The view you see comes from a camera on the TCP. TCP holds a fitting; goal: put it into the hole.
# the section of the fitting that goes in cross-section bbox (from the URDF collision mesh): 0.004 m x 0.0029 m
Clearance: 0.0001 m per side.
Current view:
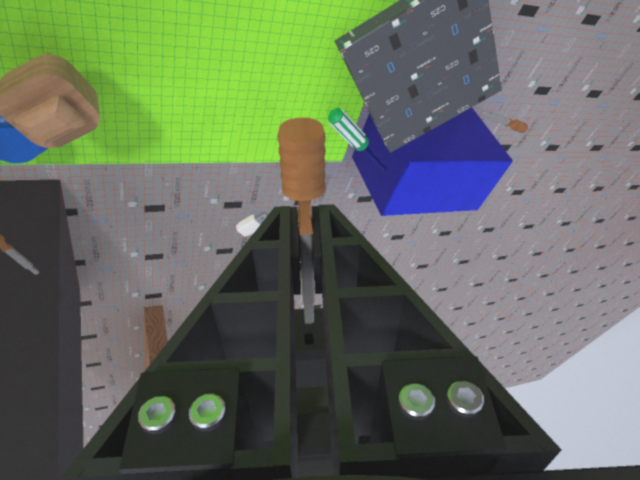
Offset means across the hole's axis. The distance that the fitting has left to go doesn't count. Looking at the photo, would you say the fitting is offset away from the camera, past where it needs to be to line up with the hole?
Yes
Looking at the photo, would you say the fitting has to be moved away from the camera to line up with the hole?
No
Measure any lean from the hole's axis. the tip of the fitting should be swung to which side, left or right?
left
